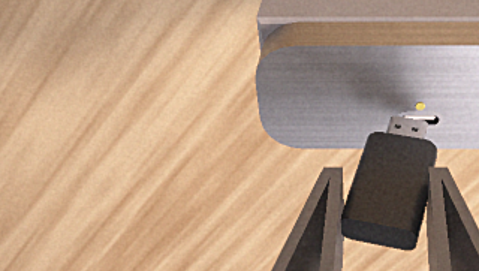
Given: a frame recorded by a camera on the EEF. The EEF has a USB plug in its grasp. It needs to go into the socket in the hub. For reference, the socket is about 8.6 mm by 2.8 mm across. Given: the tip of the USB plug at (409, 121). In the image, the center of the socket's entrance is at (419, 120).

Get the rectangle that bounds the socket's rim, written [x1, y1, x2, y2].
[400, 115, 439, 124]

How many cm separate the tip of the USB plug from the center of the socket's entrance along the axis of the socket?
0.33 cm

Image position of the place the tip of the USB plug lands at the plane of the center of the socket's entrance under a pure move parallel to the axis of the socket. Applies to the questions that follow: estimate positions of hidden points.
(408, 111)

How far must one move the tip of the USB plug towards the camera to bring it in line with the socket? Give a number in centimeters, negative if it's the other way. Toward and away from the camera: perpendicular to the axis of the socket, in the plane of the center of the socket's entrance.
-0.28

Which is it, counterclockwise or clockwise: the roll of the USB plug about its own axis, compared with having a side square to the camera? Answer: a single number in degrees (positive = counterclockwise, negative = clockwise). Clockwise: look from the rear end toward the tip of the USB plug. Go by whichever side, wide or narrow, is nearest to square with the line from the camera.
11

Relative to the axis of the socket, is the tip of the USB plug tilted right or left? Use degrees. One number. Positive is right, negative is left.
13

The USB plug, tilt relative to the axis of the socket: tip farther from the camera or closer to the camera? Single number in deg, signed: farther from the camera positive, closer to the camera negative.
-1
